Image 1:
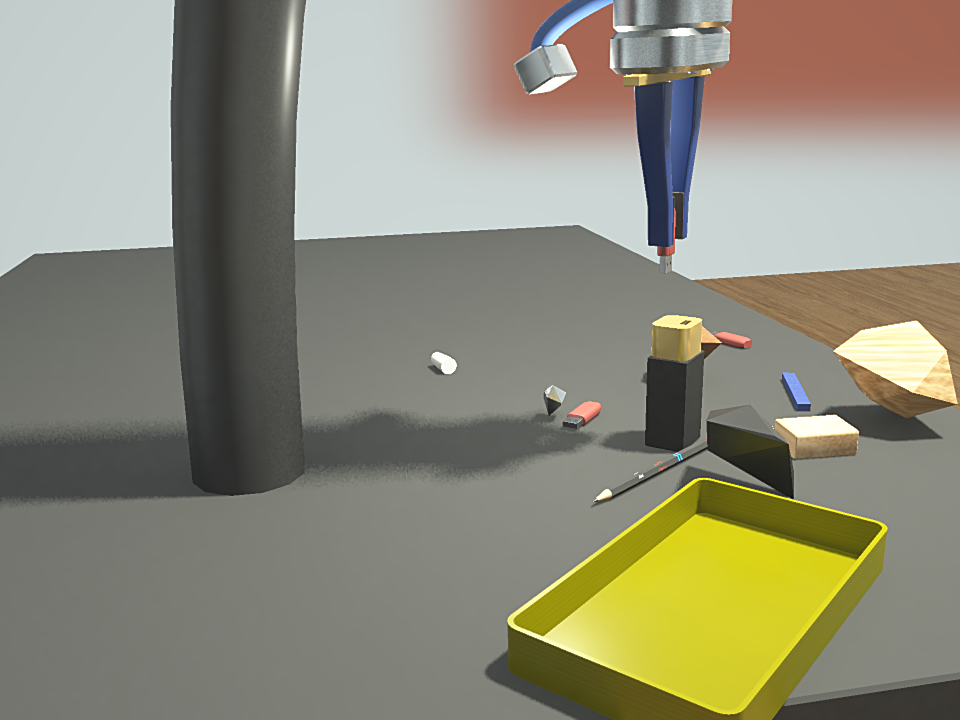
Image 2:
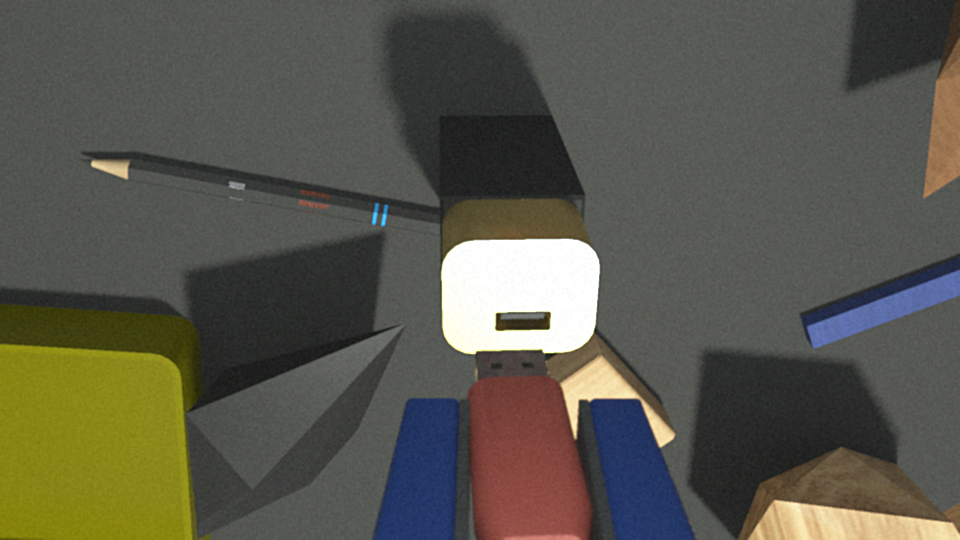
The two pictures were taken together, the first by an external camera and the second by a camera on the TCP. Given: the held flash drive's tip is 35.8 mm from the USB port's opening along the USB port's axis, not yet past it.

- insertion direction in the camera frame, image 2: [-0.04, -0.46, 0.89]
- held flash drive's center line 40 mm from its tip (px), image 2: (532, 519)
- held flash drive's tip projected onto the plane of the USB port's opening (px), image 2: (496, 267)
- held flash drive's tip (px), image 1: (665, 271)

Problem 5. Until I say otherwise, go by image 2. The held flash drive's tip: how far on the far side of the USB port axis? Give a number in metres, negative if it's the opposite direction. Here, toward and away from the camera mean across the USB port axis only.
-0.0144

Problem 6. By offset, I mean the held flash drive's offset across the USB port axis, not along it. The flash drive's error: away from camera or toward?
Toward the camera.
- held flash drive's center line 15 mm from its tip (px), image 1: (665, 250)
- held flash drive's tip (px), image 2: (509, 359)
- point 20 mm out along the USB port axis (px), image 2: (532, 372)
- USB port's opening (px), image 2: (523, 321)
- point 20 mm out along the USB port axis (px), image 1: (686, 294)

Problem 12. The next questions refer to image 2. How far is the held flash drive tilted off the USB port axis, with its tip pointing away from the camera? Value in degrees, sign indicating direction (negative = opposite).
1

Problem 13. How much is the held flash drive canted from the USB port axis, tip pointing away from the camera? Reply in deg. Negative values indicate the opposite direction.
1
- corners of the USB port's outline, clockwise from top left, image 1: (678, 324), (685, 320), (692, 320), (686, 324)

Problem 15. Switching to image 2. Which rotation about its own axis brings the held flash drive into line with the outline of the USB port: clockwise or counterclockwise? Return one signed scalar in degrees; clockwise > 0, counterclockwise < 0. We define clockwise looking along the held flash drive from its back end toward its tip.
0
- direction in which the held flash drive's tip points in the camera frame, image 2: [-0.05, -0.43, 0.90]
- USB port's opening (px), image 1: (685, 322)
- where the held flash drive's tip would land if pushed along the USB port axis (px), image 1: (664, 322)
